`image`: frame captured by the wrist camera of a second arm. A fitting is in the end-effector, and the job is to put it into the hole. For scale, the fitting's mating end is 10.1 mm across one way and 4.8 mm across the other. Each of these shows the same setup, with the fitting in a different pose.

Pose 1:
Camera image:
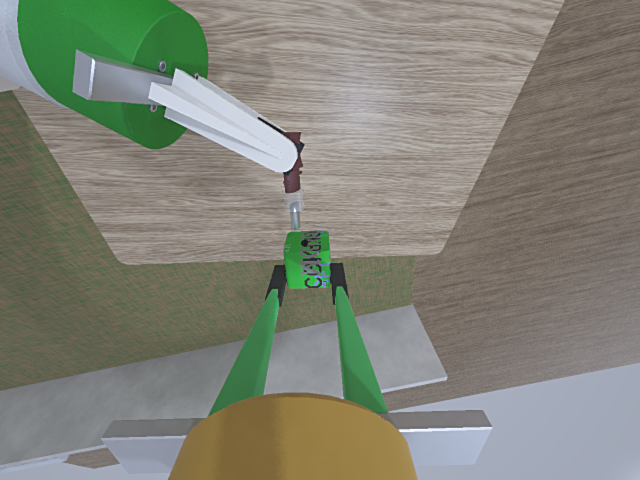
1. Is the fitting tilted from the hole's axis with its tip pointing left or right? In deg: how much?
0 degrees
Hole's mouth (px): (304, 242)
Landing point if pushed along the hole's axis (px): (297, 242)
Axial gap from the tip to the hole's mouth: 1.2 cm

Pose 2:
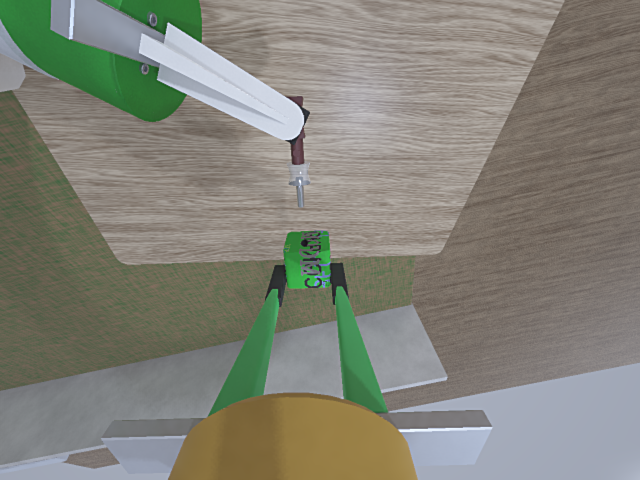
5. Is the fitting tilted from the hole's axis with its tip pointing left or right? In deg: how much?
0 degrees
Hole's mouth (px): (304, 242)
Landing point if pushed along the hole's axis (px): (304, 244)
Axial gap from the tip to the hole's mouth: 2.9 cm

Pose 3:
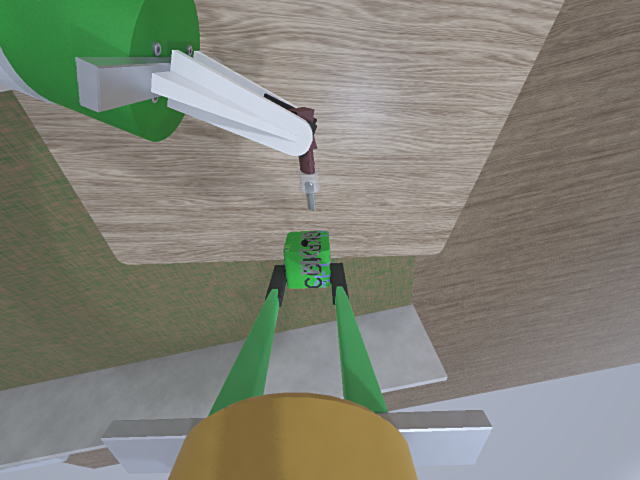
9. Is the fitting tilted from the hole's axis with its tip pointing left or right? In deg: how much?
3 degrees right
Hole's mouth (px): (304, 242)
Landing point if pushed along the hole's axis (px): (313, 239)
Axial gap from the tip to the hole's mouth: 2.4 cm

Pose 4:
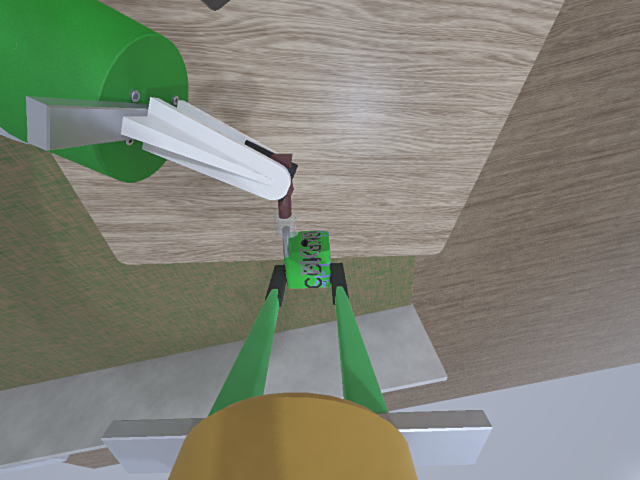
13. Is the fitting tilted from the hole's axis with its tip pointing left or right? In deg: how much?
3 degrees left
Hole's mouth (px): (304, 242)
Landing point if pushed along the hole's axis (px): (287, 255)
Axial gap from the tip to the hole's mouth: 0.1 cm

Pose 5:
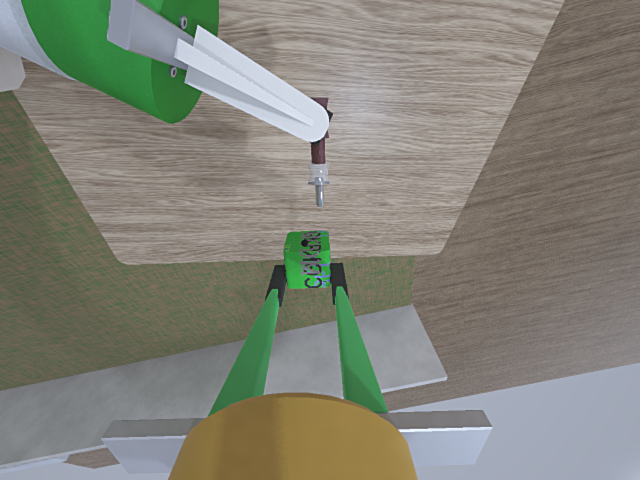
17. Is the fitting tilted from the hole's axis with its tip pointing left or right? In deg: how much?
0 degrees
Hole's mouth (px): (304, 242)
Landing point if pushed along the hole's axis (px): (321, 243)
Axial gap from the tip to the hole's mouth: 2.8 cm

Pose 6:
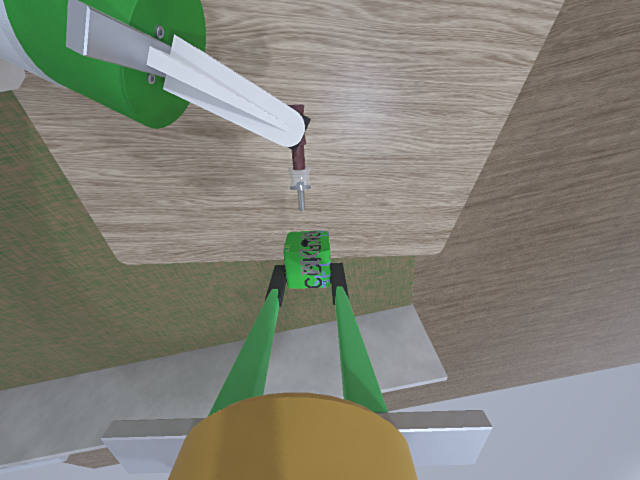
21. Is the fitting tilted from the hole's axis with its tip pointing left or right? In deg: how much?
0 degrees
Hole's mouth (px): (304, 242)
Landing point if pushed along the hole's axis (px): (304, 242)
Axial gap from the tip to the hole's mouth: 2.6 cm

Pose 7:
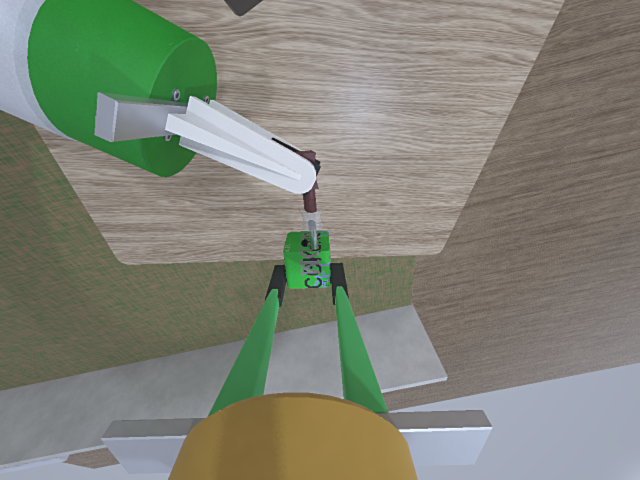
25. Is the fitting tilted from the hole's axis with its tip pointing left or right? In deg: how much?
2 degrees right
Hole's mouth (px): (304, 242)
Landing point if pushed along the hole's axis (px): (314, 247)
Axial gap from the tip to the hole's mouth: 0.1 cm

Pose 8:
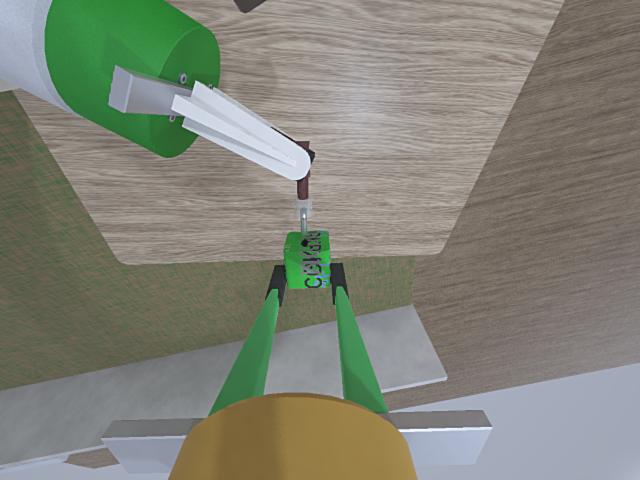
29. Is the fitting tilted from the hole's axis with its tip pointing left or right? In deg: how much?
2 degrees left
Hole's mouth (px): (304, 242)
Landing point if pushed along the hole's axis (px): (304, 240)
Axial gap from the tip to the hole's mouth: 0.6 cm
